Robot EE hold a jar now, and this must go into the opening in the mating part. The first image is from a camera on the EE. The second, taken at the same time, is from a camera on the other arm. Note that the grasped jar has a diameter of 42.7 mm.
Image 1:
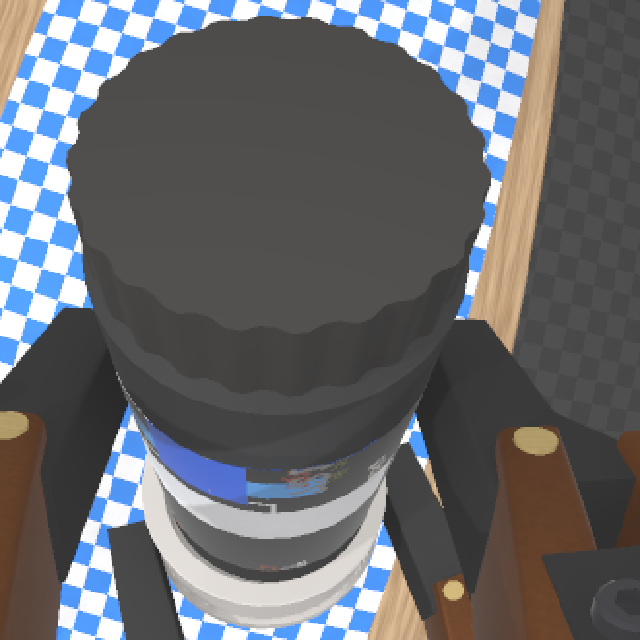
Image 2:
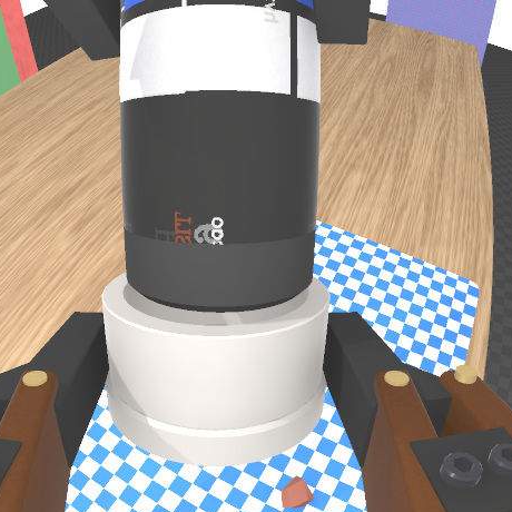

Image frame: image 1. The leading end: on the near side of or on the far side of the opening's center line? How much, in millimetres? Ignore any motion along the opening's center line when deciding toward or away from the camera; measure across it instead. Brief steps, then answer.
Image 1: leading end at (269,486), opening at (264,485)
Image 2: leading end at (219,280), opening at (215,286)
Let g be the gap along the axis, d the offset away from image 1's camera, and s the offset to the right in image 1
s ≈ 1.2 mm
In image 1 it looks -0.3 mm out along the axis: 0.3 g + 0.95 d - 0.01 s = -0.3
In image 2 it looks 1.5 mm out along the axis: 0.94 g + 0.32 d - 0.11 s = 1.5
Solving: g = 2.1 mm, d = -1.0 mm
So: near side, 1.0 mm
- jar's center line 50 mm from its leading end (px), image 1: (272,389)
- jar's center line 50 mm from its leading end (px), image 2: (220,58)
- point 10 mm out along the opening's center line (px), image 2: (215,245)
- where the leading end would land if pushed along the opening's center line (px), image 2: (219,288)
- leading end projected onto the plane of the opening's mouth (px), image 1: (269,489)
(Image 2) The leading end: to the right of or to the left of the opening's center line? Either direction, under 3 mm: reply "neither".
neither
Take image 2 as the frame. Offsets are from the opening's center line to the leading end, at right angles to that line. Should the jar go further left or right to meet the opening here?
left
